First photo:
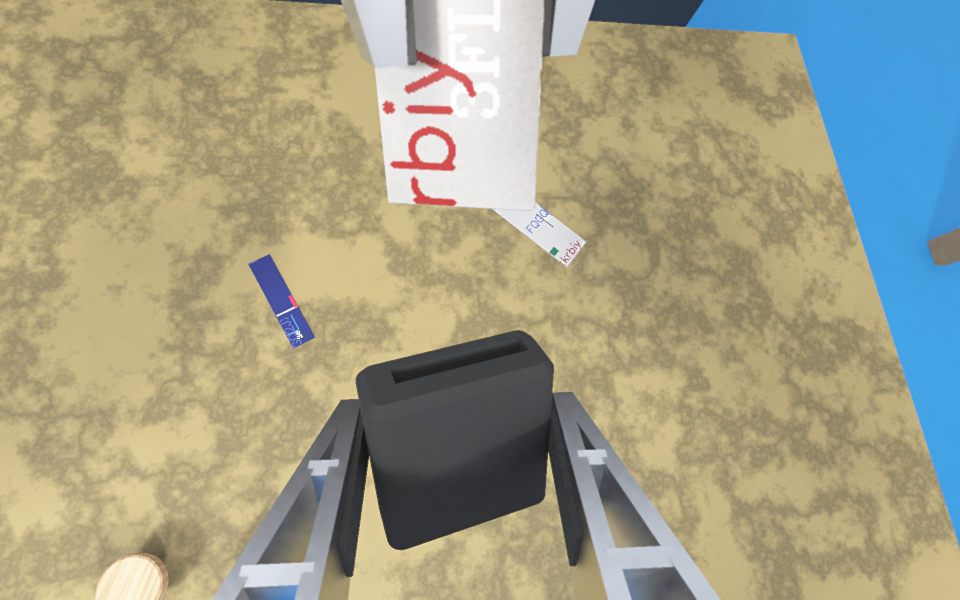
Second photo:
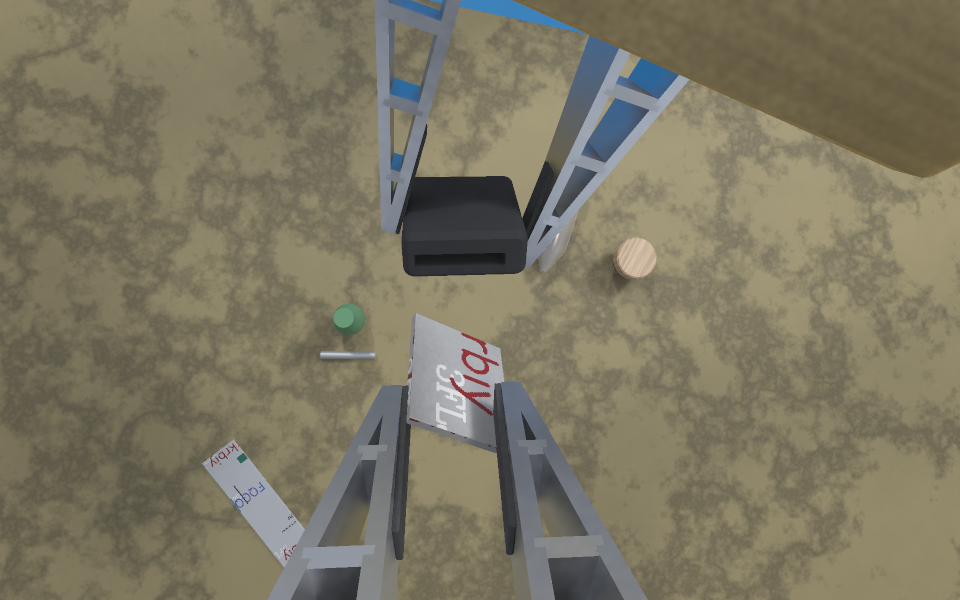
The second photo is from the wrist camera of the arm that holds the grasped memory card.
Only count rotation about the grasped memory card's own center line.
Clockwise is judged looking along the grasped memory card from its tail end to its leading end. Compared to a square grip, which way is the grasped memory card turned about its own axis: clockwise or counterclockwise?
clockwise
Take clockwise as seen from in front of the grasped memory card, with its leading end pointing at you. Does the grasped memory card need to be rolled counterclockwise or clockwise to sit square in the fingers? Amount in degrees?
30° clockwise
